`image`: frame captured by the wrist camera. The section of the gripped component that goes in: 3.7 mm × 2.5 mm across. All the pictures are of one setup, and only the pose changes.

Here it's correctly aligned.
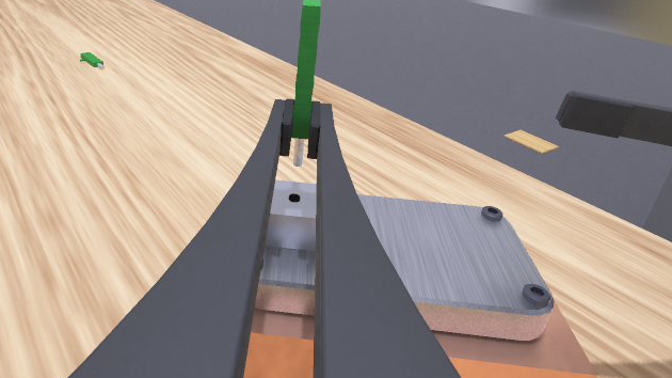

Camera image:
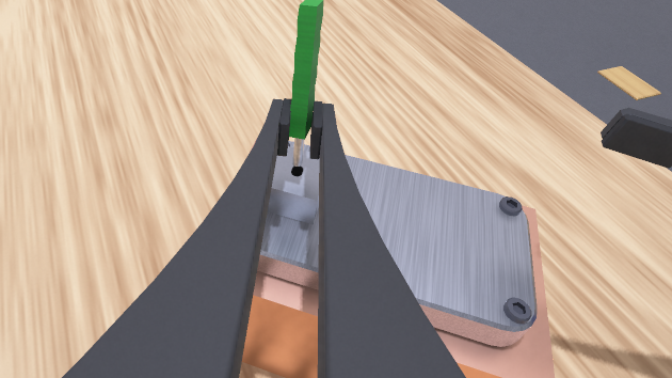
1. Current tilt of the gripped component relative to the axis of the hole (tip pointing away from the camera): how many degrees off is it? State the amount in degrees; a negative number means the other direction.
-17

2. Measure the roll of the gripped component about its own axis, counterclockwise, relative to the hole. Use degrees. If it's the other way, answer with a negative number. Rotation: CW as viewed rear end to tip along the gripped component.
+1

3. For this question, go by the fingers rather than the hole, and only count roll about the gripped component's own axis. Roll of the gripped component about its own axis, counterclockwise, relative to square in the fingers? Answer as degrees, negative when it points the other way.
-10

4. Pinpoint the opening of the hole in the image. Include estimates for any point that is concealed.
(297, 170)

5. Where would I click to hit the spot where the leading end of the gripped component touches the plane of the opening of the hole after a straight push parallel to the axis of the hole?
(295, 178)
